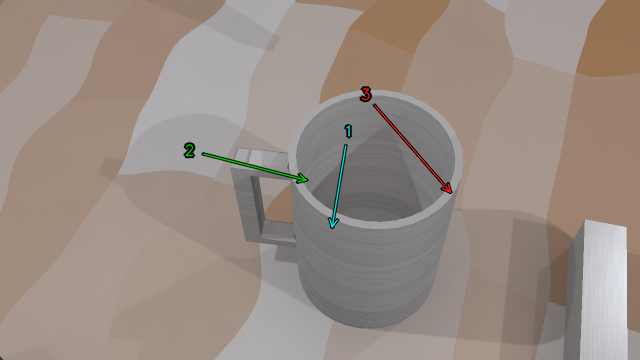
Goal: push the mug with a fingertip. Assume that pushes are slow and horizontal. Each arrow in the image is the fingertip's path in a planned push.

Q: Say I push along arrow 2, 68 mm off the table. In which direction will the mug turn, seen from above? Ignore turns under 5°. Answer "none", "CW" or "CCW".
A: none
